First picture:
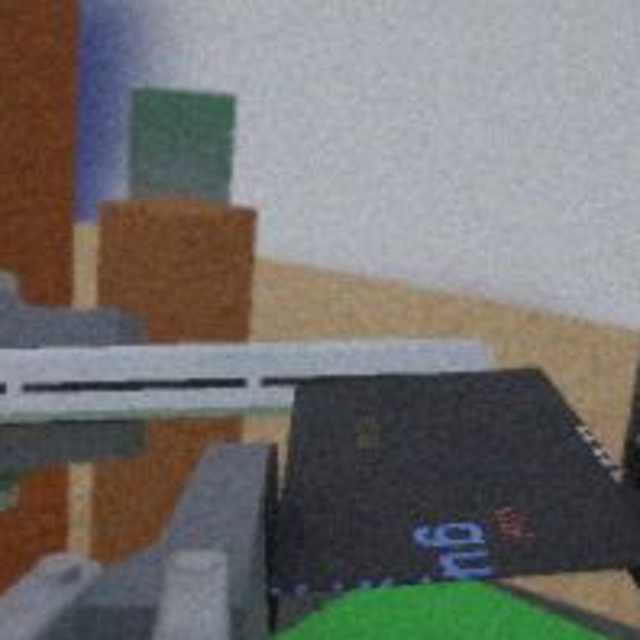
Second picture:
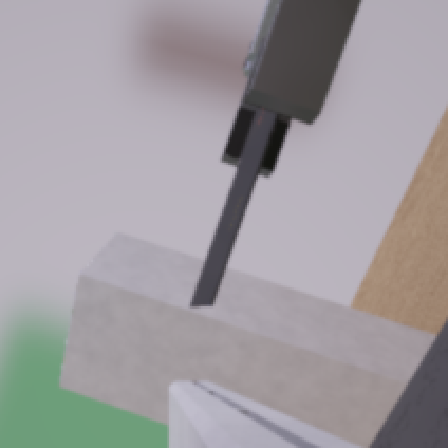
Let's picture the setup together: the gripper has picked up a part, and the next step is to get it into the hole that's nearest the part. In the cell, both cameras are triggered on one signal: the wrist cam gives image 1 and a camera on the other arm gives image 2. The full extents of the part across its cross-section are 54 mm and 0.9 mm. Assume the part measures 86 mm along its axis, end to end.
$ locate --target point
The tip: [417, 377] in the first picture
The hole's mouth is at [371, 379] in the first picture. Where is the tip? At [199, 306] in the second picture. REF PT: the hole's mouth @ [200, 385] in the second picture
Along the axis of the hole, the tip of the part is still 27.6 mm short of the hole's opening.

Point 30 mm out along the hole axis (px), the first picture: [384, 376]
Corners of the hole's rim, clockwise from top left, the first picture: [260, 377], [481, 371], [482, 381], [260, 387]
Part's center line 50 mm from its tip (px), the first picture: [444, 467]
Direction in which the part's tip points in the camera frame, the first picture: [0.00, -0.25, 0.97]
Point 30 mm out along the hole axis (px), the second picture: [200, 297]
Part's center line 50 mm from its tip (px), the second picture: [247, 168]
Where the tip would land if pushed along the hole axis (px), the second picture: [199, 384]
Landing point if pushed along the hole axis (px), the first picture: [402, 380]
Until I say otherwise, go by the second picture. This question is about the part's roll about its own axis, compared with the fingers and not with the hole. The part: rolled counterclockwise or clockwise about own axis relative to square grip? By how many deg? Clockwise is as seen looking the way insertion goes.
Counterclockwise, 3.6 deg
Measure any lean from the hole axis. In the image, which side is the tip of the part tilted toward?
Left
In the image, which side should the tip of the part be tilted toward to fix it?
Right
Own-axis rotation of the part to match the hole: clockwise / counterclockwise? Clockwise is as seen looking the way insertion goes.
Clockwise
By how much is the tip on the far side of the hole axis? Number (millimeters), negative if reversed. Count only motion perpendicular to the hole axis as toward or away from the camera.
7.6
